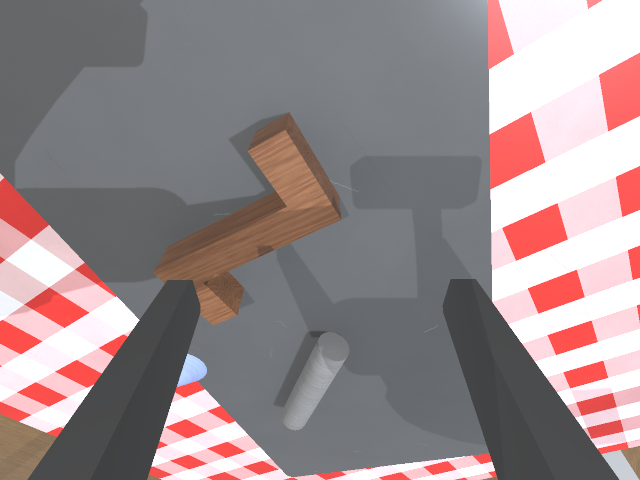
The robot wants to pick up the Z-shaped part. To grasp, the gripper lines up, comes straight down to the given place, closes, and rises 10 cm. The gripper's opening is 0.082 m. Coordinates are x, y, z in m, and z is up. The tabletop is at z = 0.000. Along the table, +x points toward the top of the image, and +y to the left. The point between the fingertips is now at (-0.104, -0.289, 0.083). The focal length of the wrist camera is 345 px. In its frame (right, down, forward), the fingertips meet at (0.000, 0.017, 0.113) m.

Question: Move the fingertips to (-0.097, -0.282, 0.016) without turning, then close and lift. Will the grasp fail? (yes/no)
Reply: no

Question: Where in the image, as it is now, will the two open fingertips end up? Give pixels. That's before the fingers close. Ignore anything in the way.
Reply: (218, 179) and (392, 178)

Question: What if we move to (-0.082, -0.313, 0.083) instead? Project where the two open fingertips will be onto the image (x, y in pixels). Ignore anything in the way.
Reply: (262, 240) and (544, 238)

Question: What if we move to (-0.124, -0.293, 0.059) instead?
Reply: (233, 283) and (429, 282)
